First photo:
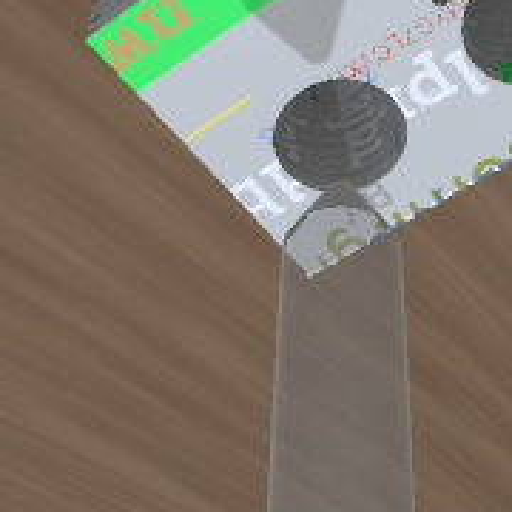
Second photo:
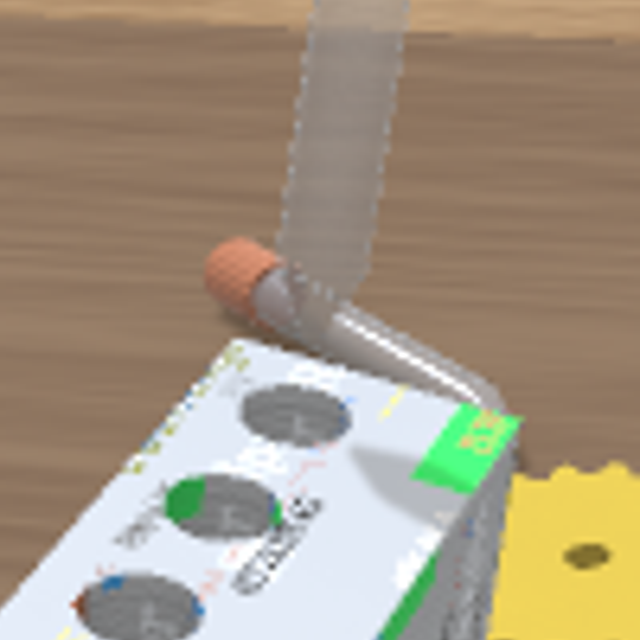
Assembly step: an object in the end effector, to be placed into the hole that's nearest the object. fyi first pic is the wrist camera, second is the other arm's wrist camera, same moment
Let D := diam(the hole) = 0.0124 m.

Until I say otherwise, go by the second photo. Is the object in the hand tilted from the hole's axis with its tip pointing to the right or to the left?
Left
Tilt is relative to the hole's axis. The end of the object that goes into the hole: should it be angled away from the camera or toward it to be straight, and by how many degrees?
Away from the camera, 6°
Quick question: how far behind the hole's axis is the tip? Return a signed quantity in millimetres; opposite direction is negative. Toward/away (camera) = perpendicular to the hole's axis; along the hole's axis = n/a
0.4
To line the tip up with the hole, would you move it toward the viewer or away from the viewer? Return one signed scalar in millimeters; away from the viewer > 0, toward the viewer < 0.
-0.4
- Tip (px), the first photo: (341, 191)
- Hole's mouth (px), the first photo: (340, 137)
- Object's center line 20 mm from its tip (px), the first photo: (341, 349)
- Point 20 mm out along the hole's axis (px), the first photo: (364, 260)
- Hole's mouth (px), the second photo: (295, 415)
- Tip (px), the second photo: (310, 337)
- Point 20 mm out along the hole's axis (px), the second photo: (313, 254)
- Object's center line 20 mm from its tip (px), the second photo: (336, 164)
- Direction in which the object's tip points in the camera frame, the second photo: [-0.16, 0.89, 0.44]
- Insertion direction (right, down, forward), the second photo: [-0.12, 0.84, 0.53]
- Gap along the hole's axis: 9.7 mm
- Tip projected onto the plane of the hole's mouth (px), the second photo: (302, 413)
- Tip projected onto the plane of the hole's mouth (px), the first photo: (331, 136)
